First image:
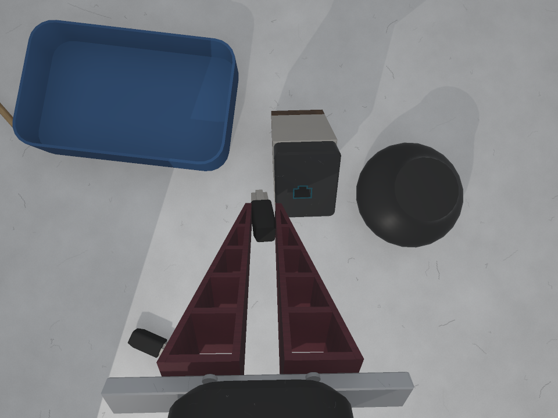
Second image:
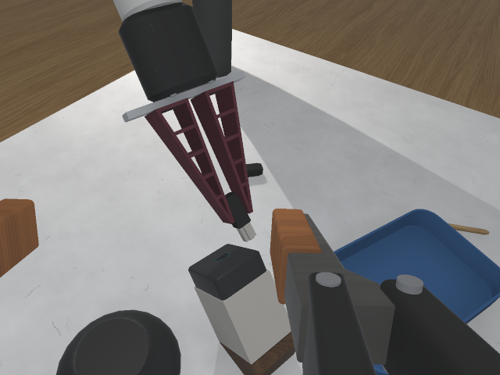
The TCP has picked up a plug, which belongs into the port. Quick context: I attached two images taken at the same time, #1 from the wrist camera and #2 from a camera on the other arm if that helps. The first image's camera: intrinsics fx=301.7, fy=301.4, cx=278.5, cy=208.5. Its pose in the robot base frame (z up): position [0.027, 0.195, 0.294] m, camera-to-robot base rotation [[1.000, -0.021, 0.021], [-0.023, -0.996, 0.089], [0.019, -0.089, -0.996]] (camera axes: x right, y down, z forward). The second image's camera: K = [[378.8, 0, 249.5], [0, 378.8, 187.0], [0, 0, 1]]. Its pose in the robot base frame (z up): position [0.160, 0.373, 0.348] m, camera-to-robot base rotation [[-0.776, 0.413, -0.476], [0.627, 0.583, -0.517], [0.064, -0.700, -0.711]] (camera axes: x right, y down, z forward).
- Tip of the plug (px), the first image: (258, 195)
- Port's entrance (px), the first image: (302, 193)
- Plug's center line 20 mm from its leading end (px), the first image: (261, 211)
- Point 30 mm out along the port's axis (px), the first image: (307, 217)
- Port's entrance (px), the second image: (221, 256)
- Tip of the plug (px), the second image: (249, 238)
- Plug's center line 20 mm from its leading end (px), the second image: (239, 219)
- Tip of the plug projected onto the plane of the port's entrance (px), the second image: (250, 238)
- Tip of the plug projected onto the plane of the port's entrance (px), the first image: (258, 195)

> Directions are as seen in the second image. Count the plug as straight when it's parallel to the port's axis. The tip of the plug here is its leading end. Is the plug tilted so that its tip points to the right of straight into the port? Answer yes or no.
yes

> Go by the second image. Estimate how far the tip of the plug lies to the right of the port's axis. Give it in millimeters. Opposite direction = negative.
+29.0

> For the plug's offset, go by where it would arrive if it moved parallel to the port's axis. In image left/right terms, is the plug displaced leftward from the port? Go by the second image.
No

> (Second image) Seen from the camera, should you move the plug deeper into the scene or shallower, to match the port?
Shallower
